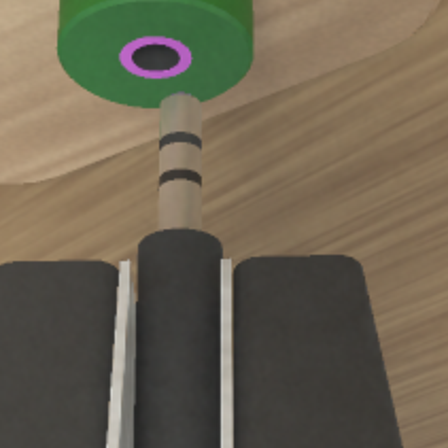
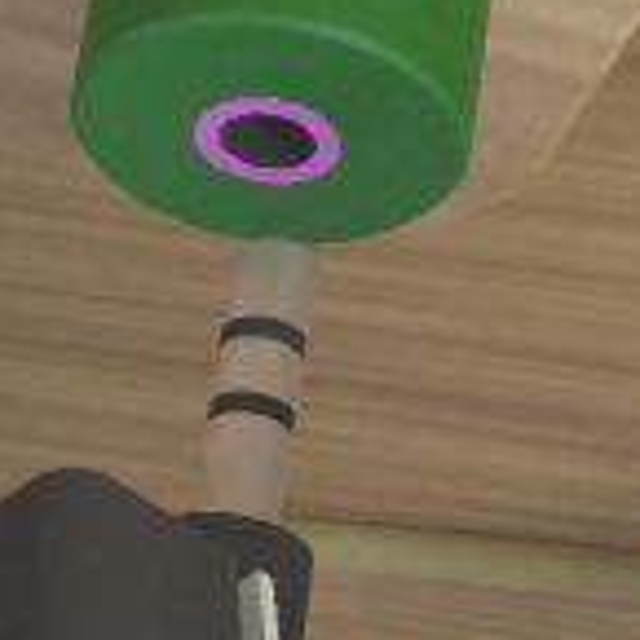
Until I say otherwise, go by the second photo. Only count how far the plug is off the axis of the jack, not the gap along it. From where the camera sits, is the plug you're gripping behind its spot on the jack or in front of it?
Behind
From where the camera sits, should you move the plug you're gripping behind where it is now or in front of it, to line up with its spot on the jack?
In front
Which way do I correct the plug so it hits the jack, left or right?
left
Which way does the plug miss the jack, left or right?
right
